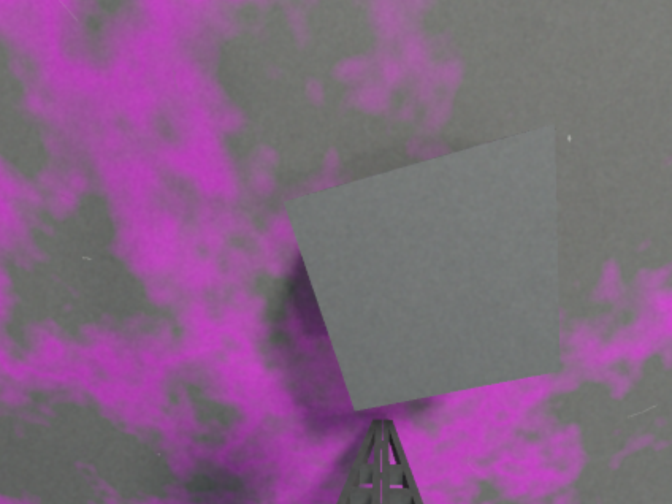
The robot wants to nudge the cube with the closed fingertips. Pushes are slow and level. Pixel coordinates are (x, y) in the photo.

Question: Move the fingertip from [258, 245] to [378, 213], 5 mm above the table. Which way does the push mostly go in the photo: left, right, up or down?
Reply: right

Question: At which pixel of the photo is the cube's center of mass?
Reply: [425, 267]

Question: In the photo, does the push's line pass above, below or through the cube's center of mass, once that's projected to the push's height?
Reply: Above it

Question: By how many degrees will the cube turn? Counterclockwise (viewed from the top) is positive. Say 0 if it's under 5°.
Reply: -28
